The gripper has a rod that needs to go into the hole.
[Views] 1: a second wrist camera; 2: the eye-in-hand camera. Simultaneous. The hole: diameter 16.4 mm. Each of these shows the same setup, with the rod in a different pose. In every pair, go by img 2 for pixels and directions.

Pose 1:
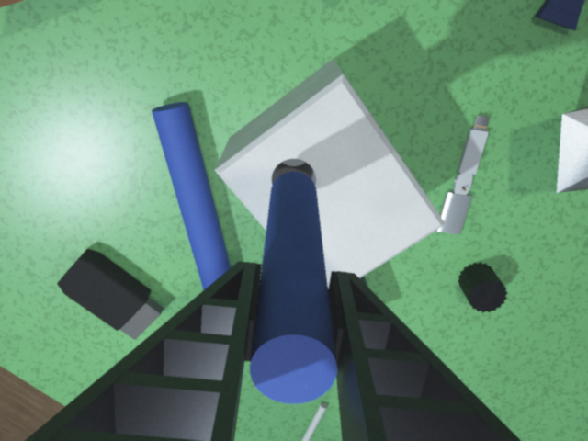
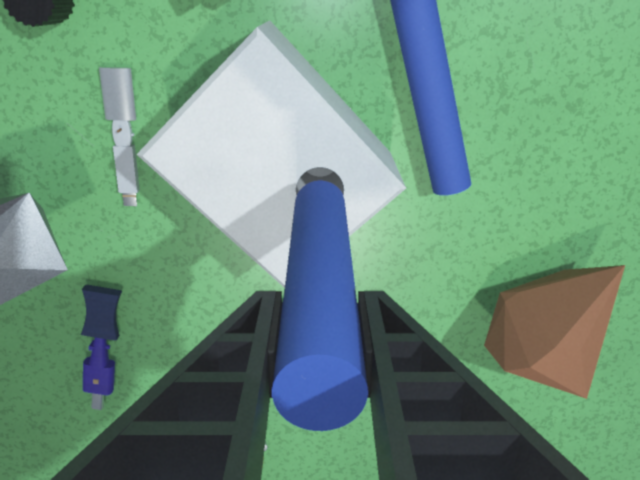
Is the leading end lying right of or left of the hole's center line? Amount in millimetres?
0 mm

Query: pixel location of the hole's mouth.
(319, 190)

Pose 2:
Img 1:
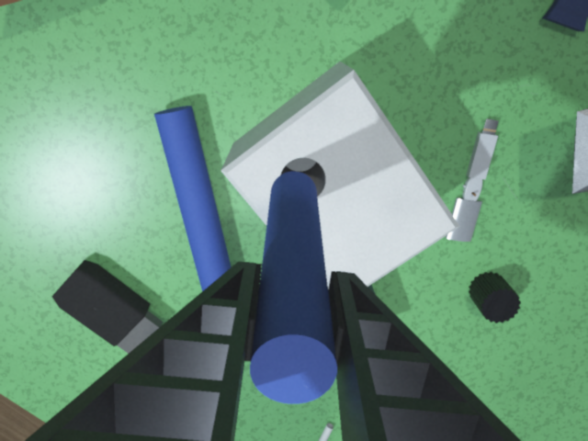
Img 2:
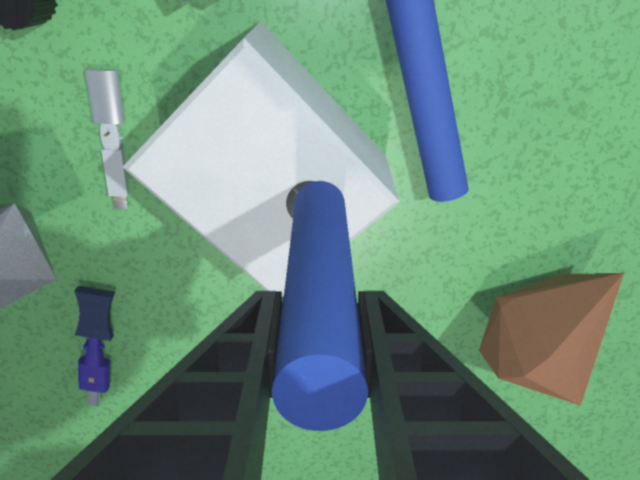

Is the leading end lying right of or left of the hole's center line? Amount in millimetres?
right, 3 mm

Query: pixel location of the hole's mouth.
(310, 204)

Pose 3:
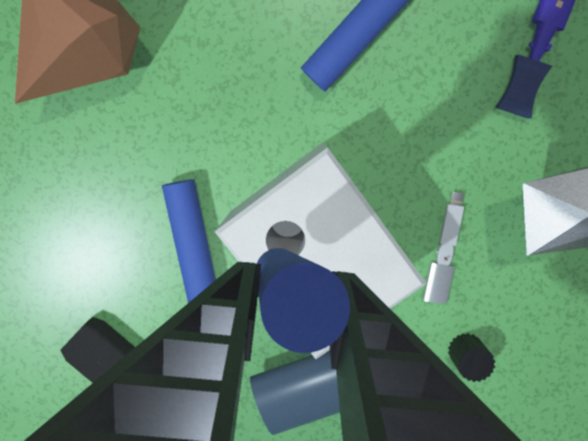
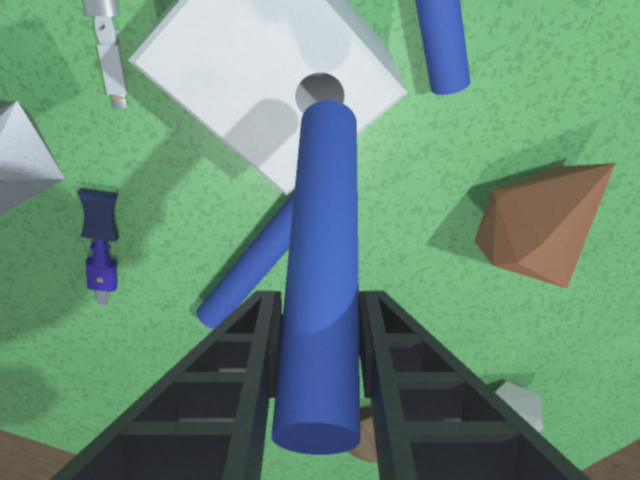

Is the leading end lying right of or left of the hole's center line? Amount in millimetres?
right, 2 mm

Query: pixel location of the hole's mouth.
(319, 96)

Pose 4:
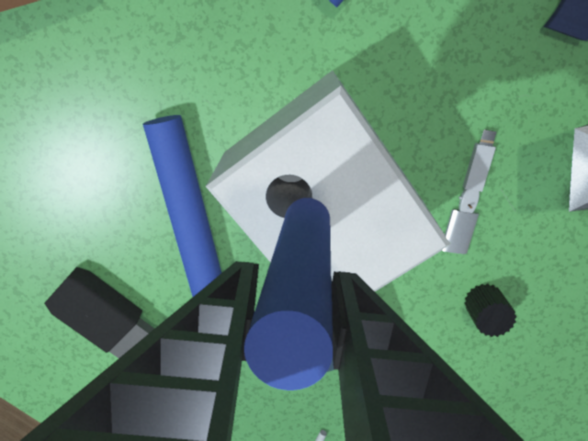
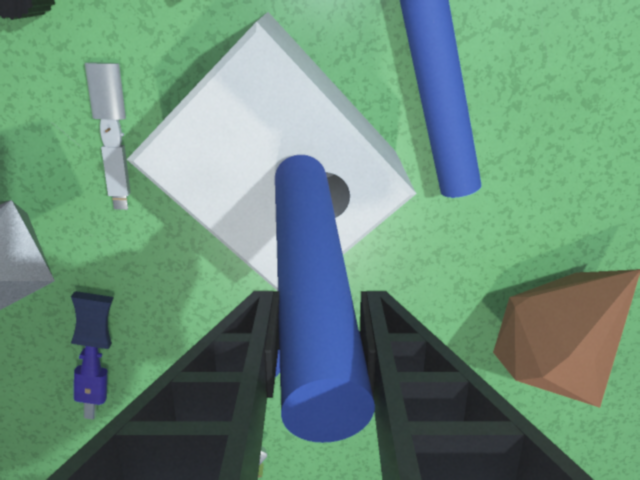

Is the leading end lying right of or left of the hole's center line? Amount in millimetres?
left, 7 mm

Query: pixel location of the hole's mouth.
(324, 196)

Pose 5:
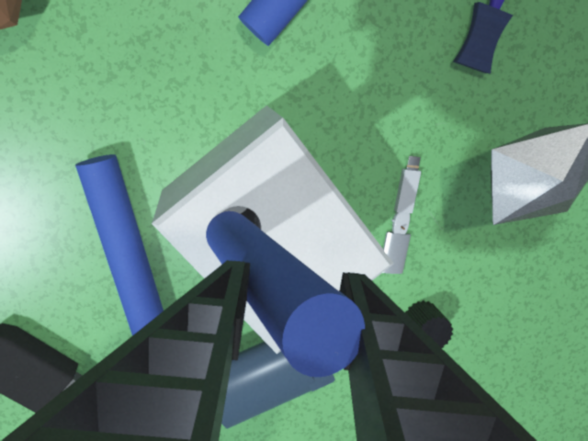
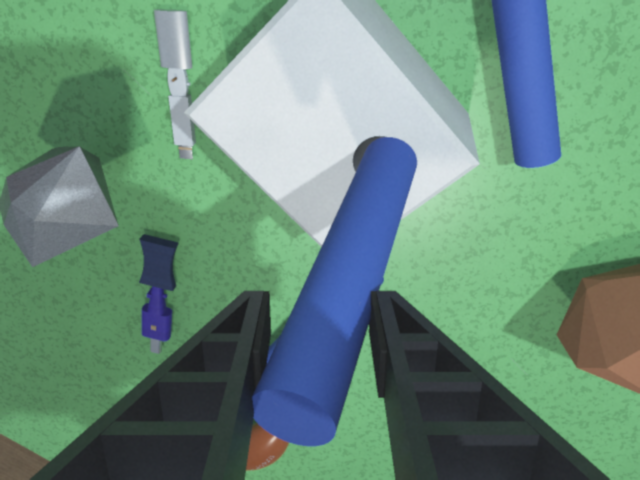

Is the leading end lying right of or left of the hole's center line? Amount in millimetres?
right, 3 mm

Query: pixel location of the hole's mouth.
(379, 161)

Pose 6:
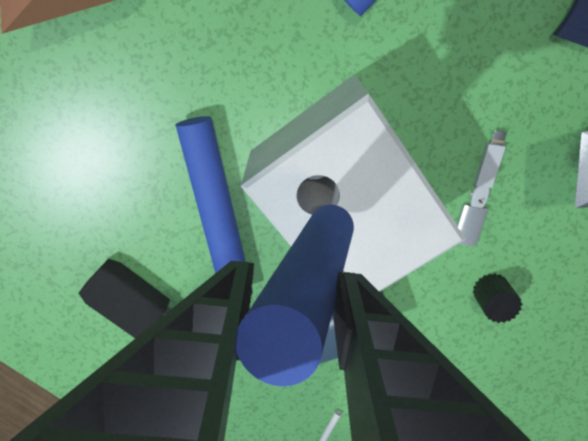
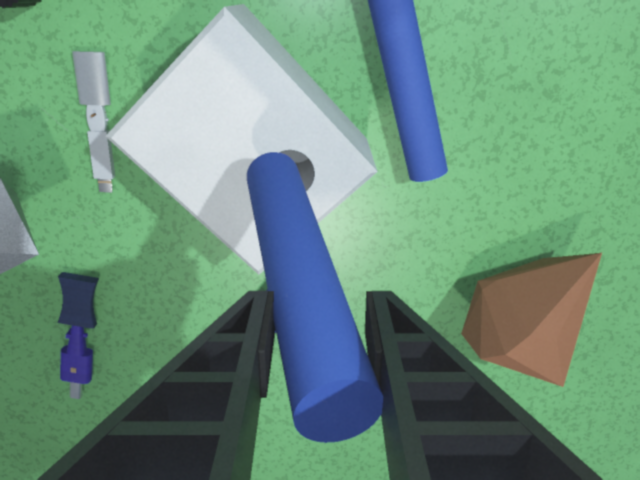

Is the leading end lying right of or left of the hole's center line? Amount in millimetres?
left, 5 mm

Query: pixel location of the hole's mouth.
(290, 173)
